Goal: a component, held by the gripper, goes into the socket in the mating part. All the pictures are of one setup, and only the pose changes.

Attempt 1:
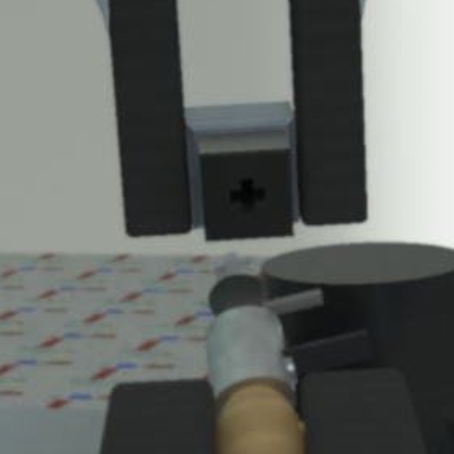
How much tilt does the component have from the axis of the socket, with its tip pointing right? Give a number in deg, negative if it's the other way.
0
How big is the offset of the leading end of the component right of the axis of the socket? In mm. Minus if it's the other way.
-2.6
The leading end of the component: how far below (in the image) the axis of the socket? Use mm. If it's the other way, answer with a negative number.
2.3
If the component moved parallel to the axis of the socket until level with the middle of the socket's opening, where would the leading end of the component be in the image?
(226, 215)
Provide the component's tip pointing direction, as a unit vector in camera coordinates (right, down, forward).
[-0.07, -0.37, 0.93]

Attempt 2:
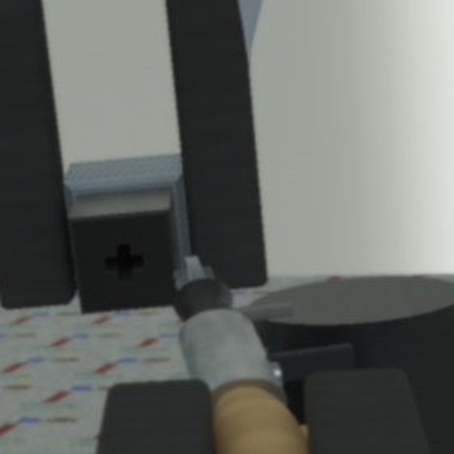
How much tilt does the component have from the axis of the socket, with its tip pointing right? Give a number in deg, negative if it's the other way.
-7
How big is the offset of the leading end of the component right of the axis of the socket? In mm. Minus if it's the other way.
7.5
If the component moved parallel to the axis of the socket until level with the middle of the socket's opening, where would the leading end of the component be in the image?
(192, 268)
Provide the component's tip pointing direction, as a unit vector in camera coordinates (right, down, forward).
[-0.15, -0.36, 0.92]

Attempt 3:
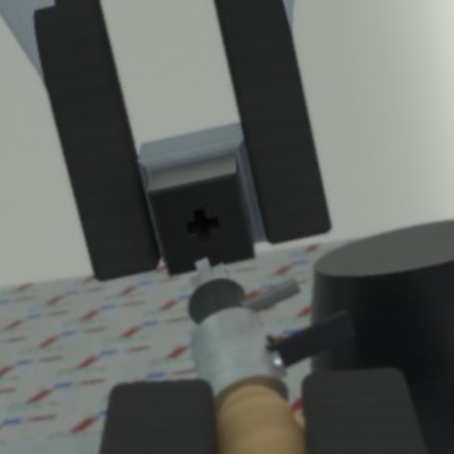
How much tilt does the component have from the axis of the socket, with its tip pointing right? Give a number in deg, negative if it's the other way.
-5
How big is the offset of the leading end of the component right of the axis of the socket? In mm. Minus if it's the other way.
1.0
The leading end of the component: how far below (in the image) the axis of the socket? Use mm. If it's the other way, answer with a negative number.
-0.5
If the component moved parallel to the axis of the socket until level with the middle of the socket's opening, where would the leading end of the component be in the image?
(210, 222)
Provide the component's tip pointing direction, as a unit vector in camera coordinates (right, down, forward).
[-0.12, -0.35, 0.93]

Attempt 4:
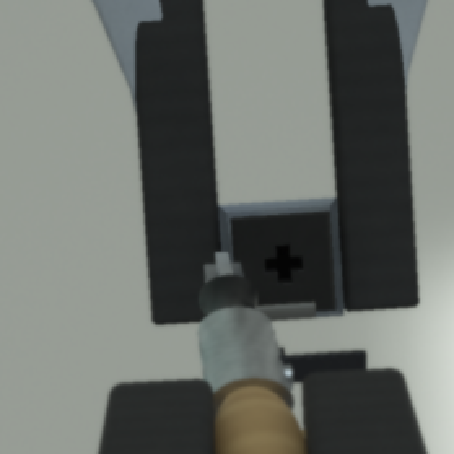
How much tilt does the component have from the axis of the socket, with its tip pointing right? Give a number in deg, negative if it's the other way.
-4
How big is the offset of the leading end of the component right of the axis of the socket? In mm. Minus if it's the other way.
-6.8
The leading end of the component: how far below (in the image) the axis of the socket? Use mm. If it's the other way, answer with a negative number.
0.4
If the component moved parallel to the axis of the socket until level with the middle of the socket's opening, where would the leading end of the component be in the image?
(222, 268)
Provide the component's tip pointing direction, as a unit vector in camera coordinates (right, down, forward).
[-0.09, -0.37, 0.93]

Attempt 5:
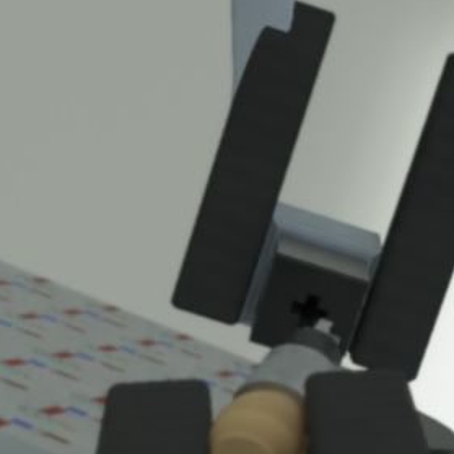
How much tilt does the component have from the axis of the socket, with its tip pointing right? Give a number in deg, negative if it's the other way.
6
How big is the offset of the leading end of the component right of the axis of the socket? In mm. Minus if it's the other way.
1.5
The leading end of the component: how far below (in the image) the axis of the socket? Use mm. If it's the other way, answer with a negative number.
0.8
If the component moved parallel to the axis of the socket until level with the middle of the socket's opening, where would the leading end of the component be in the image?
(321, 319)
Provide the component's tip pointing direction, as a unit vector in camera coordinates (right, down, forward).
[0.13, -0.20, 0.97]

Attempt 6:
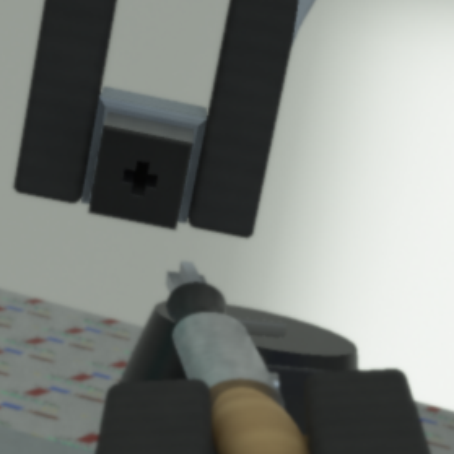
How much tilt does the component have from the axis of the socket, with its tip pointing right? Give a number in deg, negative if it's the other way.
-7
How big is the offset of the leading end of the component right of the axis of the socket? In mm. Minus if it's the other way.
5.5
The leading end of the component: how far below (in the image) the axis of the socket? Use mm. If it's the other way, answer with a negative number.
6.3
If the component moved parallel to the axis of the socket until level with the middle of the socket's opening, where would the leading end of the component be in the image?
(186, 228)
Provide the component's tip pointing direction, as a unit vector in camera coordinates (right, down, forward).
[-0.17, -0.35, 0.92]

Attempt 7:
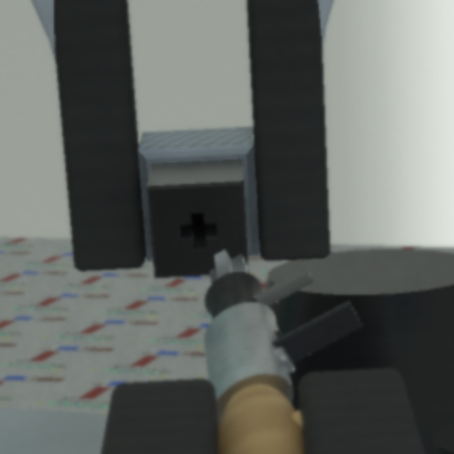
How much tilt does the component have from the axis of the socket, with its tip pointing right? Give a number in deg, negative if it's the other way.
-3
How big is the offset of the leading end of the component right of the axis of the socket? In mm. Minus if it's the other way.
3.5
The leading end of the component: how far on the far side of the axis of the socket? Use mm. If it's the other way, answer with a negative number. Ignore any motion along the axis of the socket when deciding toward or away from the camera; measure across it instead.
0.7
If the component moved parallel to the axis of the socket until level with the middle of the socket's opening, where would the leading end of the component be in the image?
(228, 238)
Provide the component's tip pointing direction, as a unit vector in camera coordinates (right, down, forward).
[-0.08, -0.37, 0.92]

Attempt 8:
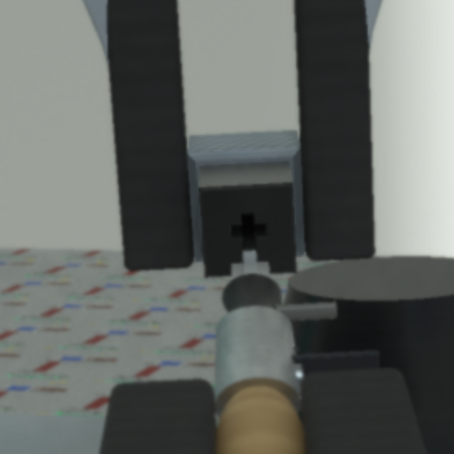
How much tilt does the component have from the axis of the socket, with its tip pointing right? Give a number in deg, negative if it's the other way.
0
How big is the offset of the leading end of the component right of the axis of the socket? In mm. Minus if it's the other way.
0.0
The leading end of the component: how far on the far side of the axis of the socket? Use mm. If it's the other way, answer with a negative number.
0.0
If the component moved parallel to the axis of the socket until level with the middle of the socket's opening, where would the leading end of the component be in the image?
(248, 231)
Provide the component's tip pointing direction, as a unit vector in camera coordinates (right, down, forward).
[-0.03, -0.37, 0.93]
